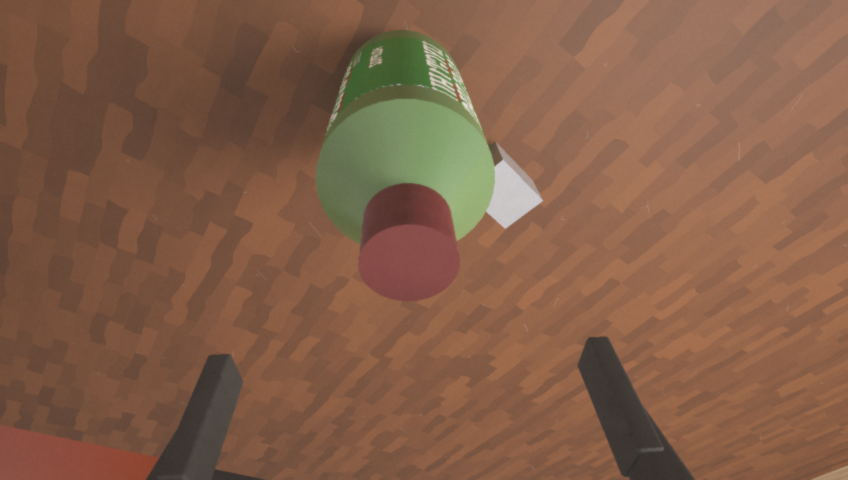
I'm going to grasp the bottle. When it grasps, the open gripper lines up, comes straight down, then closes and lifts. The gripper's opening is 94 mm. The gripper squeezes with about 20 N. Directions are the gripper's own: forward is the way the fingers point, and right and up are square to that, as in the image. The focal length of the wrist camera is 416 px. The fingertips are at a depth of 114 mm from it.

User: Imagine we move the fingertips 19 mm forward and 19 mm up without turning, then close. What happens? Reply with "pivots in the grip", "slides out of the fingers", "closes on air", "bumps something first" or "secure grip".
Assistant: secure grip

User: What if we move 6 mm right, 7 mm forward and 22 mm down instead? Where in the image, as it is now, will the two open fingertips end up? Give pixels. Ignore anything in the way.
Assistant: (281, 389) and (575, 375)

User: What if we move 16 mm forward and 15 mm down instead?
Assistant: (266, 354) and (554, 341)
